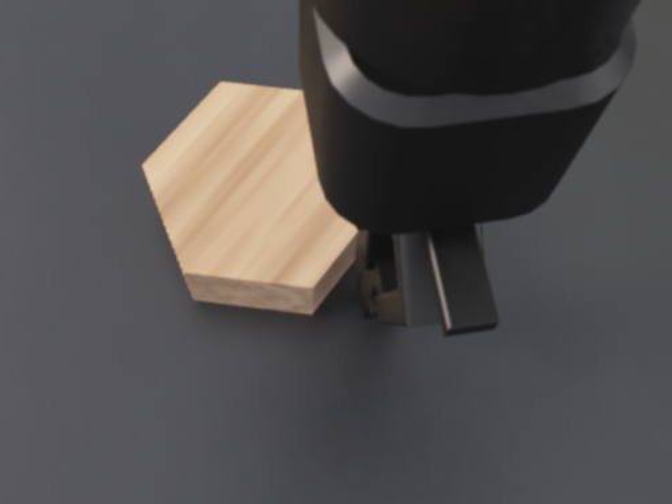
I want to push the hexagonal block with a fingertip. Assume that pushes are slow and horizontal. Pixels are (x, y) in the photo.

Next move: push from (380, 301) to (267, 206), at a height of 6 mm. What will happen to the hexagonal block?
It slides along with almost no turn.
